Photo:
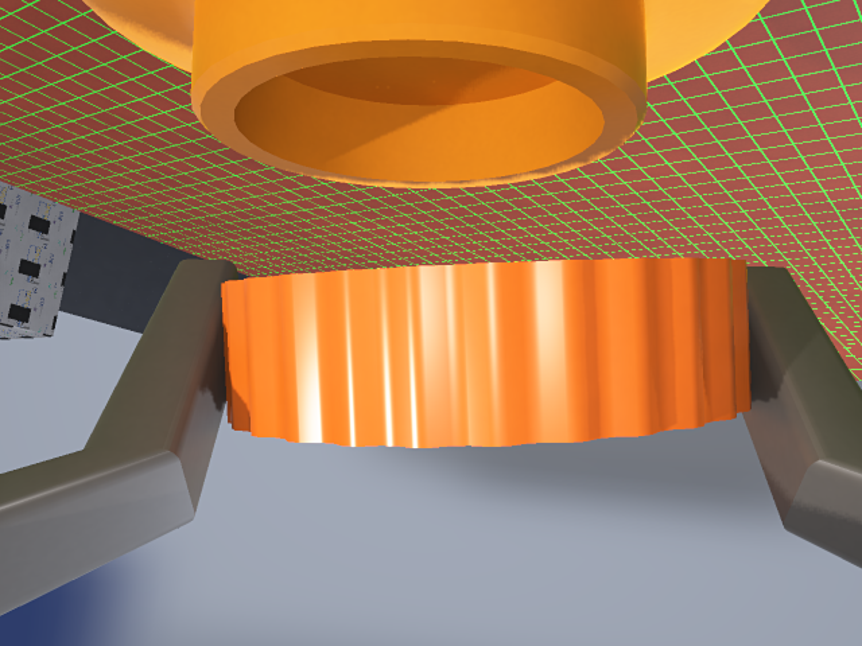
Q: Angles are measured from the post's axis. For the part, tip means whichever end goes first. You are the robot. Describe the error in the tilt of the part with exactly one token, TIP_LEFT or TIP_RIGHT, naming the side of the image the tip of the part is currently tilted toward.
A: TIP_LEFT
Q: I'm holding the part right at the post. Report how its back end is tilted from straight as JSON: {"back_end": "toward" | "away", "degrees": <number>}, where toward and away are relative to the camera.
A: {"back_end": "away", "degrees": 7.6}
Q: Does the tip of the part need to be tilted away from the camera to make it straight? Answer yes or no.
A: yes
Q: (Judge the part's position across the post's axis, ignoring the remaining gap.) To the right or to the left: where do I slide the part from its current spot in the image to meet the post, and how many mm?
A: To the left, 6.3 mm
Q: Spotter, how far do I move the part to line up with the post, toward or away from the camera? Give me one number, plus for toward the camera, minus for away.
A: +0.6 mm
